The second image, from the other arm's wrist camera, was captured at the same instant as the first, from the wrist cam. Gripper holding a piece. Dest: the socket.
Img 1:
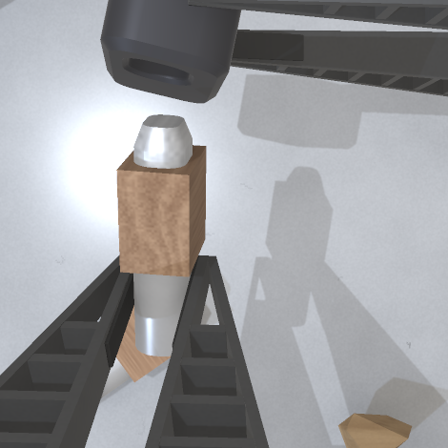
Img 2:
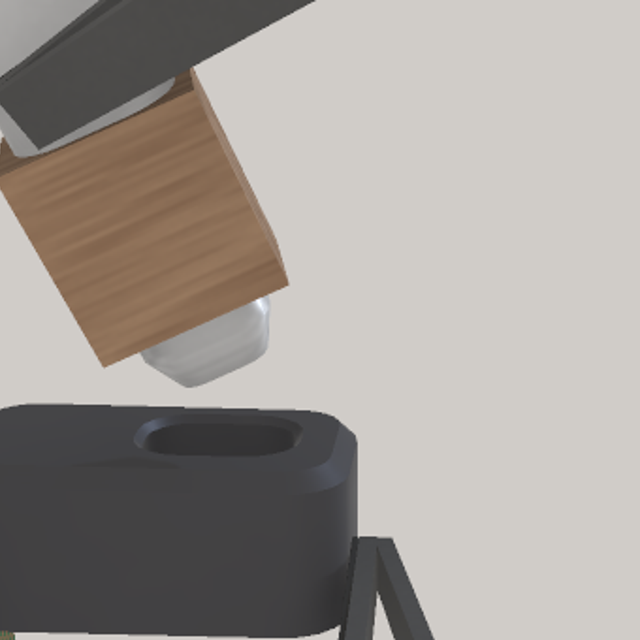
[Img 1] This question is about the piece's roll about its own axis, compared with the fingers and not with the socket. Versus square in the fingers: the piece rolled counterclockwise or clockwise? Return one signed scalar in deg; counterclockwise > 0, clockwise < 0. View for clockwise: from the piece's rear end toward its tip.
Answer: 0
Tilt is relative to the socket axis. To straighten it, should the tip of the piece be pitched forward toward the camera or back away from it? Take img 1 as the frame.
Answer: The tip should be pitched back away from the camera.
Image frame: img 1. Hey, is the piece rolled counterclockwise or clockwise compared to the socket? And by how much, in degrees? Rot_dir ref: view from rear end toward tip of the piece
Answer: 11° counterclockwise
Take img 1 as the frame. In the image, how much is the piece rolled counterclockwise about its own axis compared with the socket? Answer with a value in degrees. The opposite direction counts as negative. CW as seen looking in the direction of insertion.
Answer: 11
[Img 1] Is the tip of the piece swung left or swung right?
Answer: It's swung left.
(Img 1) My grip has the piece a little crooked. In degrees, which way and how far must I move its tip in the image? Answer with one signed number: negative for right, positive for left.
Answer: -12°
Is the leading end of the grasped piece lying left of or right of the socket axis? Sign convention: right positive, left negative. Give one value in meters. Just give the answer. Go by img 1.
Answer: 0.003
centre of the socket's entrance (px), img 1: (158, 72)
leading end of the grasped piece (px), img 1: (163, 121)
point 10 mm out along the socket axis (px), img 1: (146, 128)
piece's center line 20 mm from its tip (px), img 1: (164, 228)
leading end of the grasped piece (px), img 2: (224, 360)
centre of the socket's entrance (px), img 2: (219, 434)
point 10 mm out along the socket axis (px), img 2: (215, 333)
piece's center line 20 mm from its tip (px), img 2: (123, 169)
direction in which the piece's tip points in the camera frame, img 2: [0.35, 0.78, 0.52]
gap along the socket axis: 0.008 m
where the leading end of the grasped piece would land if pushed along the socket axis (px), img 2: (227, 443)
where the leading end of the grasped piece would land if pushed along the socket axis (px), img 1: (173, 74)
